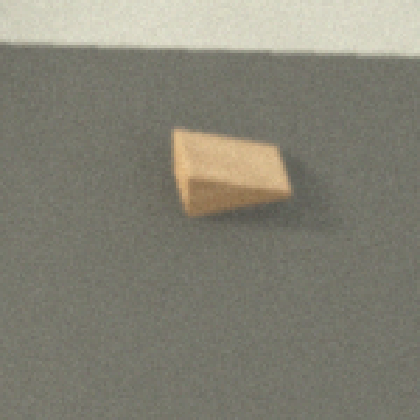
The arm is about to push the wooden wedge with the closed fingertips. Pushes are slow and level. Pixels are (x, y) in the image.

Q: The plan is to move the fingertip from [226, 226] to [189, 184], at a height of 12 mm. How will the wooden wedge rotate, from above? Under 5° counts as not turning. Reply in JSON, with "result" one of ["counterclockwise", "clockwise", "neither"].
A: {"result": "clockwise"}
